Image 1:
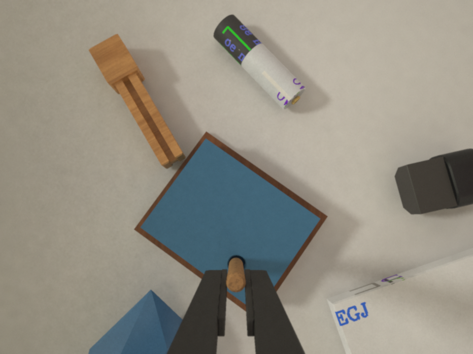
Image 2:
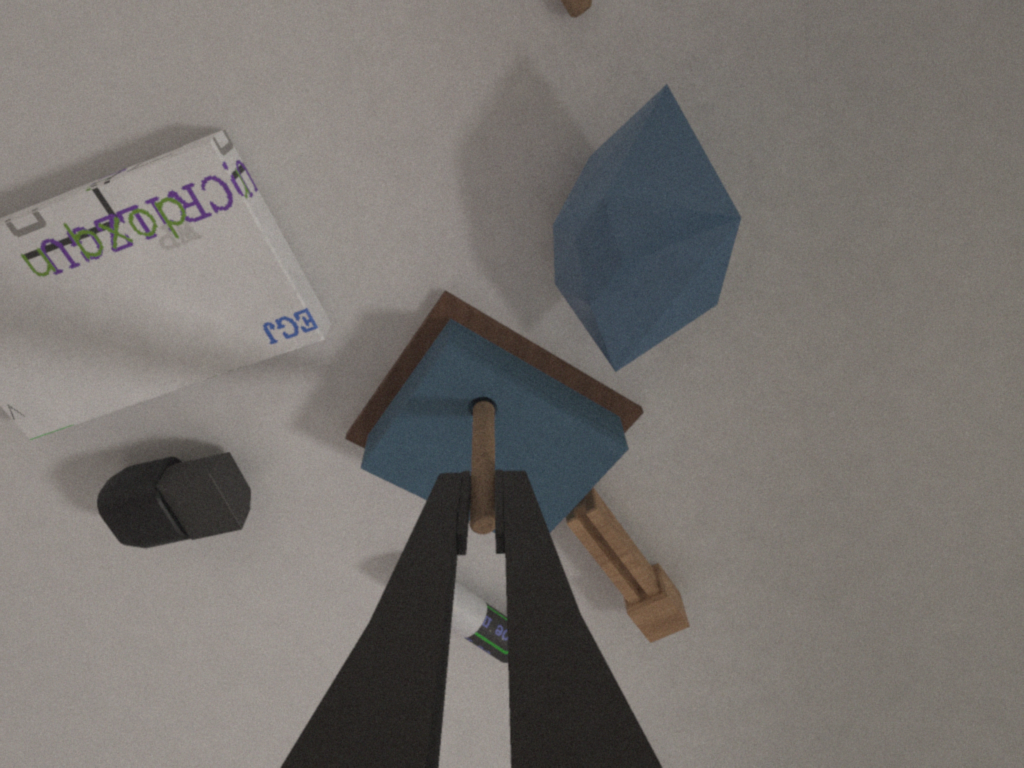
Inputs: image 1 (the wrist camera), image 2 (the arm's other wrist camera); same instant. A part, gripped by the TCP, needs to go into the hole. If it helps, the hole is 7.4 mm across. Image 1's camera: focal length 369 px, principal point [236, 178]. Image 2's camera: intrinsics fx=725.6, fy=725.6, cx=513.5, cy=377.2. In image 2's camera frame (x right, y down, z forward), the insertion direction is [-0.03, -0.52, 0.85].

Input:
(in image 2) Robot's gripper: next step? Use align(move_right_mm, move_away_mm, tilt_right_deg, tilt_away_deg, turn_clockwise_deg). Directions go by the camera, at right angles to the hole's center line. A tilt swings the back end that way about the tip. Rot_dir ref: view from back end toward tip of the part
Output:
align(-0.4, 0.1, 0, 0, 0)
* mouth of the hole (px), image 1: [236, 264]
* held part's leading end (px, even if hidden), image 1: [236, 264]
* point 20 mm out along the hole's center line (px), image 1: [236, 270]
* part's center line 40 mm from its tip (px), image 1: [236, 279]
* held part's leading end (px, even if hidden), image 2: [483, 408]
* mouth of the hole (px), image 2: [482, 408]
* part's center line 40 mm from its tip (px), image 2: [482, 508]
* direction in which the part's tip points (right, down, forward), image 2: [-0.03, -0.52, 0.85]
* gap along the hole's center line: 0.2 mm
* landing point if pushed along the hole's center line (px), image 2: [483, 408]
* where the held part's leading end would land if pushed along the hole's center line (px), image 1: [236, 264]
